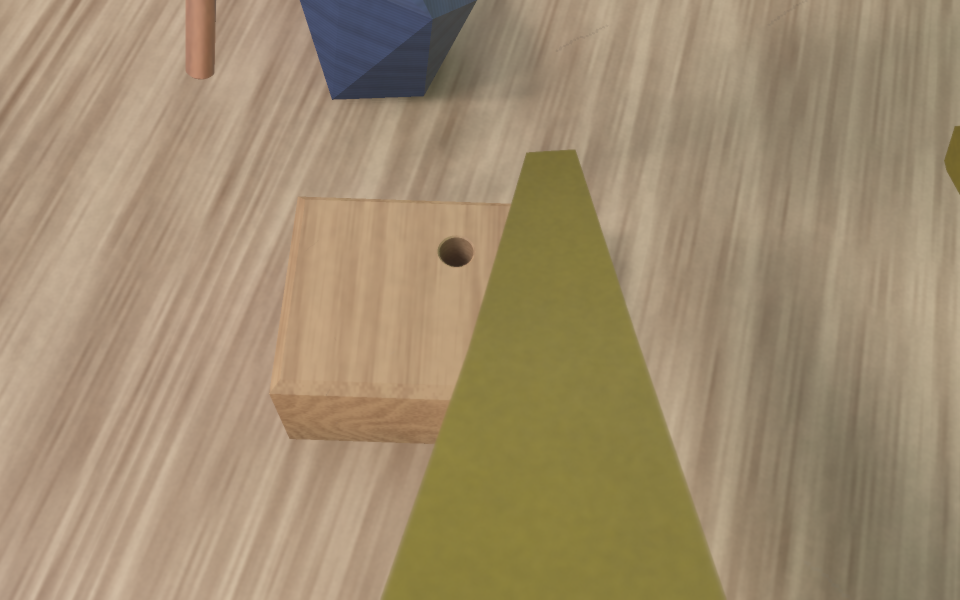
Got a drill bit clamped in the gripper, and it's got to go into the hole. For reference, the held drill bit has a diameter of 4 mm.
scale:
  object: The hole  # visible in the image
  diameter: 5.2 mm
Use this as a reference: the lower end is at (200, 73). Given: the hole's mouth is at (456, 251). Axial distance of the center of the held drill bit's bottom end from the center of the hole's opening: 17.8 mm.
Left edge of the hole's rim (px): (439, 254)
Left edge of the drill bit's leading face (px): (188, 72)
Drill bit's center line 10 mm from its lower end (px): (200, 10)
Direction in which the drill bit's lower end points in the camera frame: [-0.20, 0.69, 0.69]
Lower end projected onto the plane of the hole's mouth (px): (226, 148)
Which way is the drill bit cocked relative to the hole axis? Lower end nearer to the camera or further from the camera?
Nearer
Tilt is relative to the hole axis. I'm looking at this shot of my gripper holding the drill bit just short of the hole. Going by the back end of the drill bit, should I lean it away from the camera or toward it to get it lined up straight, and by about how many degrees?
Toward the camera, 14°
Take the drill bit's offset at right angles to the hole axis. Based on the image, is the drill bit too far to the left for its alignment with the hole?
Yes
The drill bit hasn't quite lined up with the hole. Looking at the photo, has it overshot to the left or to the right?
It has overshot to the left.
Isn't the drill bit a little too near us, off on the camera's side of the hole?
No
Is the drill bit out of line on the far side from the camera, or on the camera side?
On the far side from the camera, 26.8 mm.
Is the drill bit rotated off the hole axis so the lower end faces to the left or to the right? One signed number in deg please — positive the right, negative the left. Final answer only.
-15
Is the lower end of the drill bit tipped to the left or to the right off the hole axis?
Left
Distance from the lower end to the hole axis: 41.3 mm
